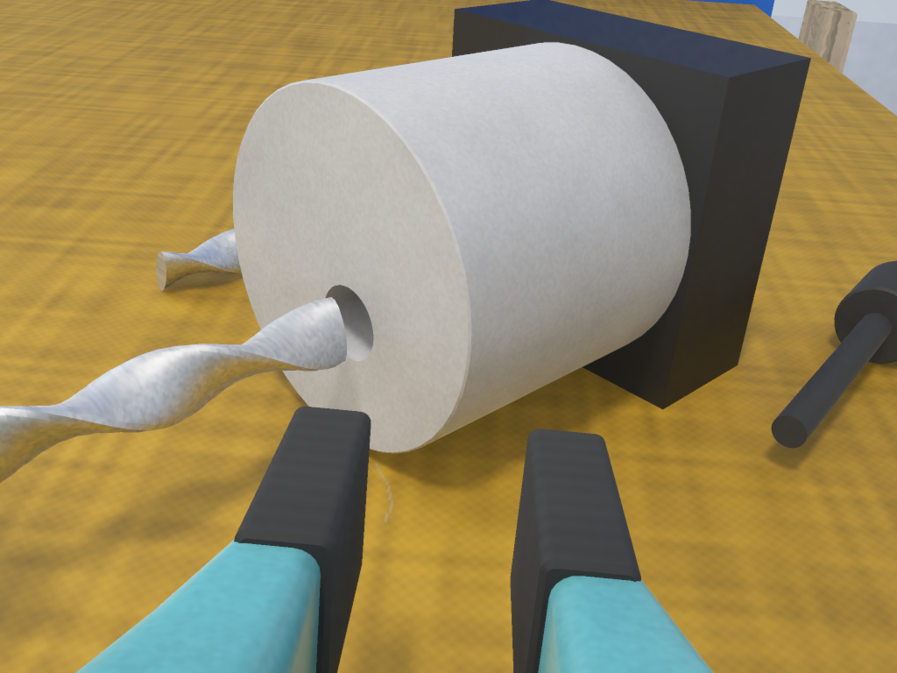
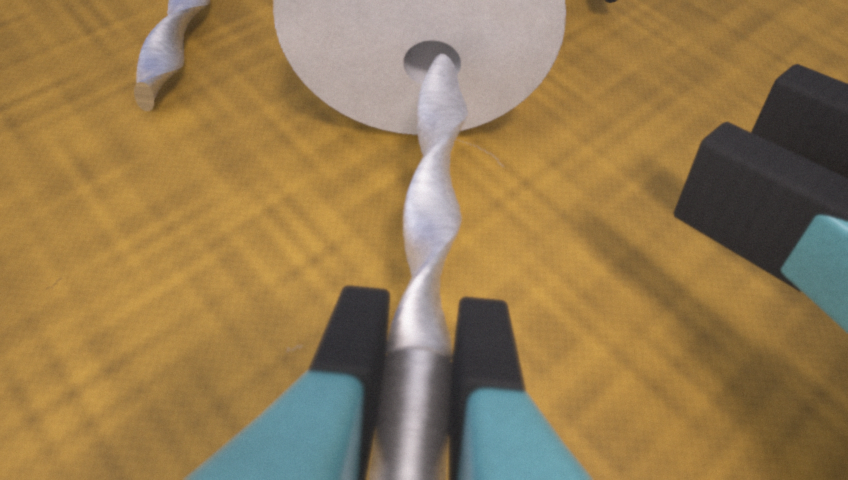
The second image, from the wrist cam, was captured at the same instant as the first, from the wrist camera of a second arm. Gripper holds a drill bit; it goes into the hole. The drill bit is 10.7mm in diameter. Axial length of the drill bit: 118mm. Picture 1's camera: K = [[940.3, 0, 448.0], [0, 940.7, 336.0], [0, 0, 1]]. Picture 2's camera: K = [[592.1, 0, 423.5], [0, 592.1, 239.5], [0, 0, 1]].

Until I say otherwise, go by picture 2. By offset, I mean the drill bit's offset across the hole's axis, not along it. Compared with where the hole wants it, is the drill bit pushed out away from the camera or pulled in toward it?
Pulled in
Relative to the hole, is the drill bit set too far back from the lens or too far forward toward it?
Too far forward toward the lens, 2 mm.
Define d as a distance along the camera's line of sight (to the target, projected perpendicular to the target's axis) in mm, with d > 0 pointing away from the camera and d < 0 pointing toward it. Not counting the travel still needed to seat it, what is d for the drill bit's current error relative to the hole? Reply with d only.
-2
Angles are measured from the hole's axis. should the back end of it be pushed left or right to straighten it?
right
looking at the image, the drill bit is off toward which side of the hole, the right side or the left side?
the right side
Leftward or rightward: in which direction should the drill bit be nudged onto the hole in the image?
Leftward
